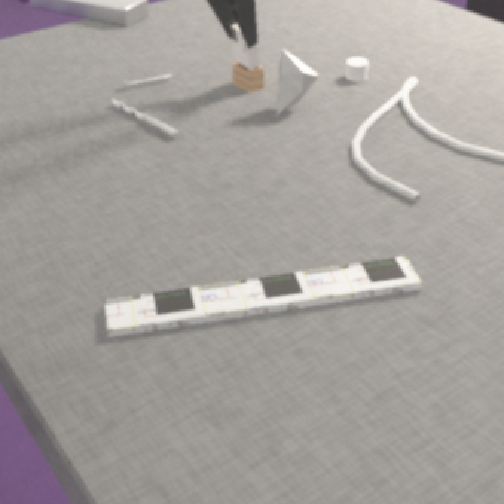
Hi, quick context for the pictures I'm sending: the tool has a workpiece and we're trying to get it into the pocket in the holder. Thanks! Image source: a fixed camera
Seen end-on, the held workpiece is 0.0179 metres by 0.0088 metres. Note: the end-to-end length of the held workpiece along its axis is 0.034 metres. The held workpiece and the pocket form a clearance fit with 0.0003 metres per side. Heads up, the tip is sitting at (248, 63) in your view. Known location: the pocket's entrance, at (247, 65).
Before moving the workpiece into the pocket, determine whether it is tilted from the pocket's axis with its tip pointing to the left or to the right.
right
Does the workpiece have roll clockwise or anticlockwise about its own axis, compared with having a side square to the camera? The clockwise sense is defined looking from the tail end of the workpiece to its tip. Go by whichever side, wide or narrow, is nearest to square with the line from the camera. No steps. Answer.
anticlockwise
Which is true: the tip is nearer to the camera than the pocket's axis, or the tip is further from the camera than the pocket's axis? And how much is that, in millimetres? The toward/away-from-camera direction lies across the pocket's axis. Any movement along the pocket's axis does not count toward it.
Can't tell exactly from this view: probably between 11.0 mm nearer and 2.0 mm further. A closer look or another angle would help.
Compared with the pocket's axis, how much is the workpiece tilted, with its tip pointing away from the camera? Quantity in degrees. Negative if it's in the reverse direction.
15
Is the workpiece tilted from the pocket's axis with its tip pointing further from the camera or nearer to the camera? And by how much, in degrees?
further, 15 deg
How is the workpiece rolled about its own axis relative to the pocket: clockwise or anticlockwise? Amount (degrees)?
Hard to tell from this view: somewhere between 11 deg clockwise and 19 deg anticlockwise. I'd look again from closer, or from another side.
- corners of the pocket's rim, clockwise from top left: (235, 63), (245, 60), (259, 67), (250, 71)
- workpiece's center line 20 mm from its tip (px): (245, 42)
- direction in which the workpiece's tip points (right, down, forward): [0.13, 0.71, 0.70]
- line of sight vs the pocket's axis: 67 deg
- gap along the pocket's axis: 2.3 mm
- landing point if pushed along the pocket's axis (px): (248, 66)
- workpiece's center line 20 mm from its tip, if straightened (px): (247, 39)
